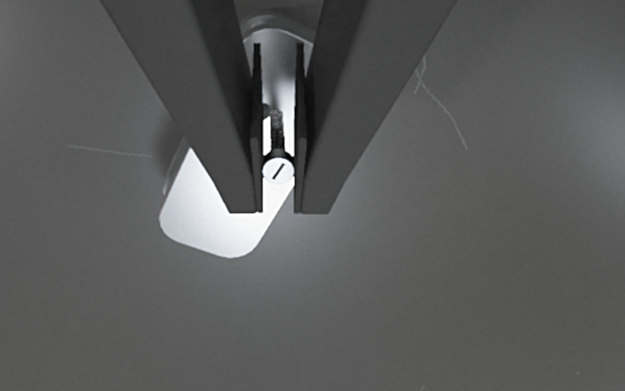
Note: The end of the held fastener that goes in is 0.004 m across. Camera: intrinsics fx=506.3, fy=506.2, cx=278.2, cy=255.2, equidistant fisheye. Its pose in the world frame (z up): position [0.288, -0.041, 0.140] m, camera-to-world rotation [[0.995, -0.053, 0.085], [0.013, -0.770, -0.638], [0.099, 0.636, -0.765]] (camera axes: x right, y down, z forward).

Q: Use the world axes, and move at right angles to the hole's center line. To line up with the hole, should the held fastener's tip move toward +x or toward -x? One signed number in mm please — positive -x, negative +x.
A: 4.1

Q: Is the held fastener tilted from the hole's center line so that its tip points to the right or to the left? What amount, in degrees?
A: right, 5 deg

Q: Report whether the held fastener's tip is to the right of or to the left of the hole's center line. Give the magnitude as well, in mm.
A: right, 3.9 mm

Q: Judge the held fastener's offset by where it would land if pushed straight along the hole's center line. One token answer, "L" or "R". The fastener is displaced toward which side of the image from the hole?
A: R

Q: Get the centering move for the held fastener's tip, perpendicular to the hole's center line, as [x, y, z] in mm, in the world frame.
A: [-4.1, 0.3, 0.0]

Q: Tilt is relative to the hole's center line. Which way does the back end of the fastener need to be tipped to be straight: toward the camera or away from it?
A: The back end needs to be tipped toward the camera.

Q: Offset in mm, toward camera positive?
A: -1.1 mm

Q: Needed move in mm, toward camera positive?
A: 1.1 mm

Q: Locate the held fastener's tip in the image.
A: [276, 115]

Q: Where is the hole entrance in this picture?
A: [261, 111]

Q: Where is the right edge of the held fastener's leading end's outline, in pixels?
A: [284, 113]

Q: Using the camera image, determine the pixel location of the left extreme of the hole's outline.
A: [251, 113]

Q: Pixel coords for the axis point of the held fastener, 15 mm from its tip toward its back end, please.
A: [277, 143]

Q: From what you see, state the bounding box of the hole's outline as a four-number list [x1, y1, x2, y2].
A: [251, 102, 271, 120]

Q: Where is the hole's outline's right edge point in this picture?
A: [271, 109]

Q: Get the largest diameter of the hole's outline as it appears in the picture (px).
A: 20 px

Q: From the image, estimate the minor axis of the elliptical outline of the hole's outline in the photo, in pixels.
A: 18 px

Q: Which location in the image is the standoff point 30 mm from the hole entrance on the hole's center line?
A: [270, 164]

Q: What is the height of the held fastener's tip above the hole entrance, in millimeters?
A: 2.0 mm

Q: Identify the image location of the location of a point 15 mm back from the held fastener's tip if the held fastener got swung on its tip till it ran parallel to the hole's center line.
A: [282, 139]

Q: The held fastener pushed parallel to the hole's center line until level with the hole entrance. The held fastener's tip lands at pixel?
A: [276, 112]

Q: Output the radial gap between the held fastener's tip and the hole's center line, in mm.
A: 4.1 mm
